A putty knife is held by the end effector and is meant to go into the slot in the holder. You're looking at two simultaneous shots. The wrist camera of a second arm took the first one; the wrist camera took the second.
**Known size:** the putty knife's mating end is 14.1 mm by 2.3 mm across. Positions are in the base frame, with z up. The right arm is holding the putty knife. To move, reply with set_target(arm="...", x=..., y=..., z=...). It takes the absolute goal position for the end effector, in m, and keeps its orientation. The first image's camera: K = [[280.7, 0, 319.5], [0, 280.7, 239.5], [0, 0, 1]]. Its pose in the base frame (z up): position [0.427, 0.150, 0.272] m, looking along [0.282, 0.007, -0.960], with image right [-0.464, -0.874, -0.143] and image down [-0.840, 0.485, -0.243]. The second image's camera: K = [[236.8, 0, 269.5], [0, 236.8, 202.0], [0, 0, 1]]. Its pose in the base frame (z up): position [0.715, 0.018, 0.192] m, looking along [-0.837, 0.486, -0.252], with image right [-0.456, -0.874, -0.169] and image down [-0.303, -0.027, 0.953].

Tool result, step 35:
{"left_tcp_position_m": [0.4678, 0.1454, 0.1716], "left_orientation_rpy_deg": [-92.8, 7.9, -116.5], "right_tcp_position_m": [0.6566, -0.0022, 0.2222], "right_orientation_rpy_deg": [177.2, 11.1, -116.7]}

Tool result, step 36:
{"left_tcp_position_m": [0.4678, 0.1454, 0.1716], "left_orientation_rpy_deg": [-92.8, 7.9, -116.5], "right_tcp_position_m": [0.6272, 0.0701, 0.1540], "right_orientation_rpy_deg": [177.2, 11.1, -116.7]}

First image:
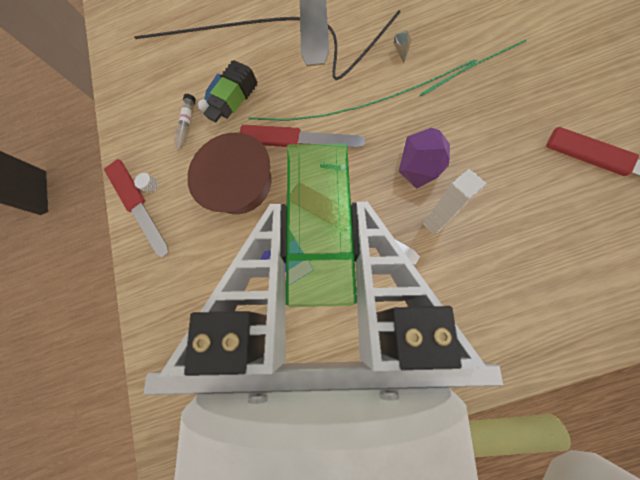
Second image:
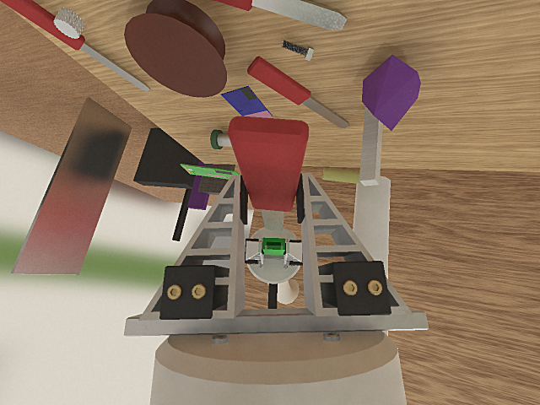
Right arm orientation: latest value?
[177.2, 11.1, -116.7]
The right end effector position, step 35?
[0.6566, -0.0022, 0.2222]
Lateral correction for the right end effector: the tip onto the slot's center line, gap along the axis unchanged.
set_target(arm="right", x=0.6272, y=0.0696, z=0.1583)
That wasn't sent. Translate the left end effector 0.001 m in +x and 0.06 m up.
set_target(arm="left", x=0.4688, y=0.1454, z=0.2316)
